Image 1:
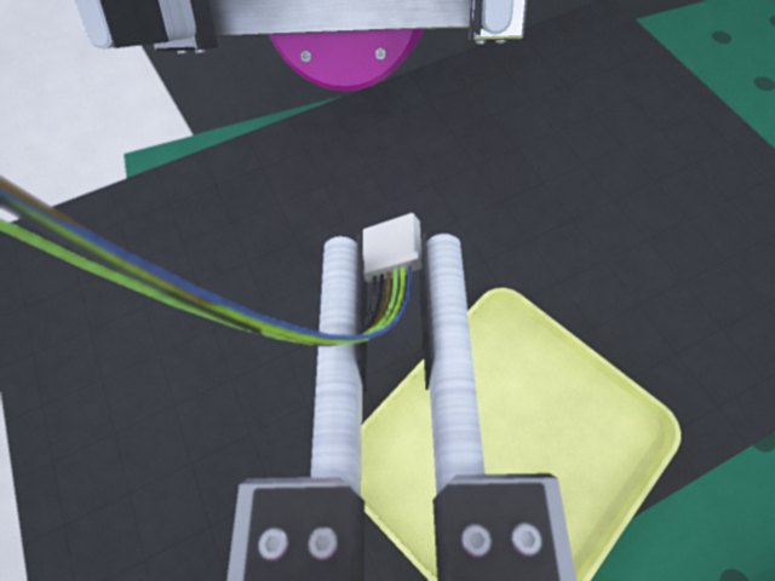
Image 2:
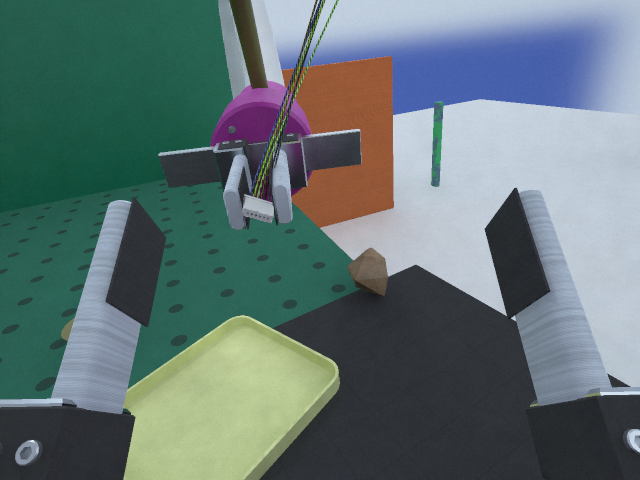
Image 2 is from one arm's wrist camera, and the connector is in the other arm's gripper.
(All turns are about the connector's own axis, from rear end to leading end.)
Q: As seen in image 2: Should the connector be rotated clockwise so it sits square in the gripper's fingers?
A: No

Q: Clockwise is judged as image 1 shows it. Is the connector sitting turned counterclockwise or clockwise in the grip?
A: Counterclockwise

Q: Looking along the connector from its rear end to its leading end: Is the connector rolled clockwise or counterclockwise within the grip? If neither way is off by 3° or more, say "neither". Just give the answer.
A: Counterclockwise
